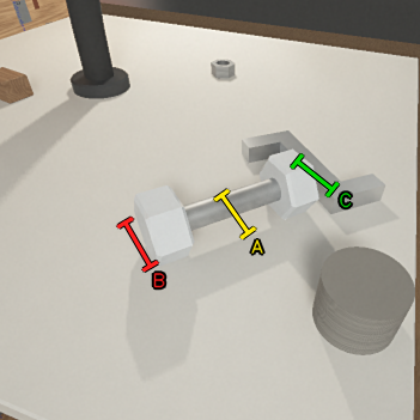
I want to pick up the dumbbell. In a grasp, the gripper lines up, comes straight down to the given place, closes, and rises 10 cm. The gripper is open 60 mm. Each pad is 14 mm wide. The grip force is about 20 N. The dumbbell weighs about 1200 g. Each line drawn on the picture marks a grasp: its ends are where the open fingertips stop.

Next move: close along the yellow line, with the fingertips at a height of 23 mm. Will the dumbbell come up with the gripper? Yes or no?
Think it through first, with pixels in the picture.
Open fingertips: (221, 195) and (248, 232)
Way in: clear.
The fingers overlap it by 18 mm from their tips.
Width at the pads: 24 mm
Once gripped, the pads press on it head-on.
Weight: about 1200 g
Center of mass: (230, 204), 1 mm horizontally from the middle of where it's gripped
The pads can hold that.
Answer: Yes
